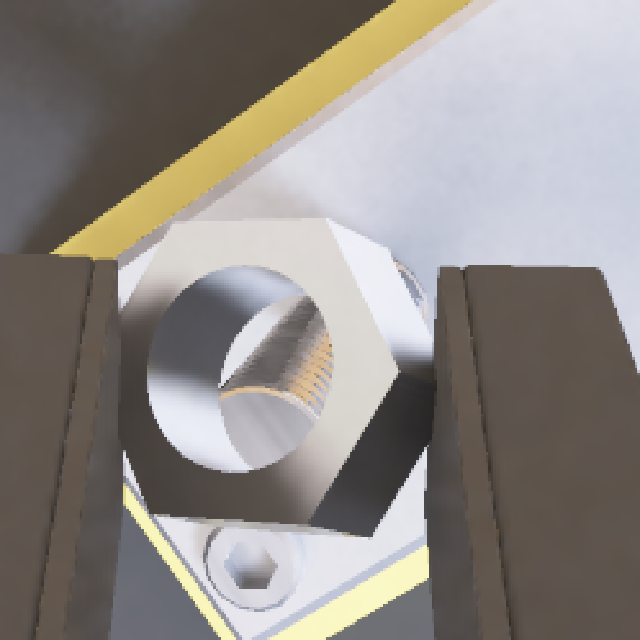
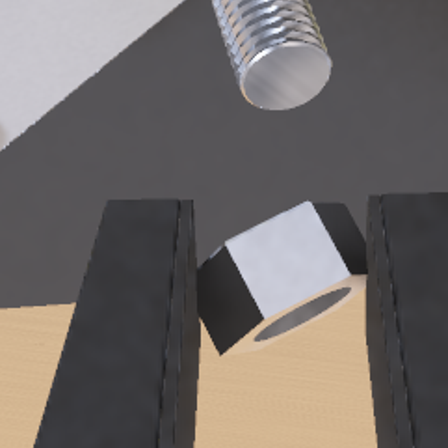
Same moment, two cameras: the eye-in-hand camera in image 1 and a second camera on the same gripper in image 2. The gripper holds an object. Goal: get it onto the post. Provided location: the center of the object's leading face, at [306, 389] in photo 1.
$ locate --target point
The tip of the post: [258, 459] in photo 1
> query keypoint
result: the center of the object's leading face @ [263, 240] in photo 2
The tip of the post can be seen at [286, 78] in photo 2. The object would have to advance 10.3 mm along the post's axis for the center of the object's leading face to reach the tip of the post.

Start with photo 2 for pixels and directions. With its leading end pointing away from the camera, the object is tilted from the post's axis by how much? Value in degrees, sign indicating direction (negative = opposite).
-26

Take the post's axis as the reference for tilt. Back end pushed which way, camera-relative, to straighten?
Toward the camera.

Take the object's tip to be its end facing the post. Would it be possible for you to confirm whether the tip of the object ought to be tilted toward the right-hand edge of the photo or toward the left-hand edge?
It ought to be tilted toward the right-hand edge.

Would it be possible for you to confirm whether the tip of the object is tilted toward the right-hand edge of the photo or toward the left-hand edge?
It is tilted toward the left-hand edge.

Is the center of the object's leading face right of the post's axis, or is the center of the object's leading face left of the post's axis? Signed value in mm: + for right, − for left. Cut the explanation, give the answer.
-5.9

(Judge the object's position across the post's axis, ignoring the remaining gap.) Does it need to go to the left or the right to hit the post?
right

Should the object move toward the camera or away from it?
toward

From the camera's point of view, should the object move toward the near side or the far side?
Toward the near side.

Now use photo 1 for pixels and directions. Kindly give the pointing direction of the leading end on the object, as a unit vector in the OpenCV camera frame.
[0.55, 0.25, 0.80]

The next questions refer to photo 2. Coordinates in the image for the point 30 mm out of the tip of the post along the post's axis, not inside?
[392, 377]

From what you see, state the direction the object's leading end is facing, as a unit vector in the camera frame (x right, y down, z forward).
[-0.47, -0.86, 0.22]

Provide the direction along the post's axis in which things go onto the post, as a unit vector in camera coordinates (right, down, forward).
[-0.25, -0.74, 0.63]

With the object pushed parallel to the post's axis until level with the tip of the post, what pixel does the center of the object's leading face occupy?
[235, 149]

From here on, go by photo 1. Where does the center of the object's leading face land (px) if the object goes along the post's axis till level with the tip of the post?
[350, 330]
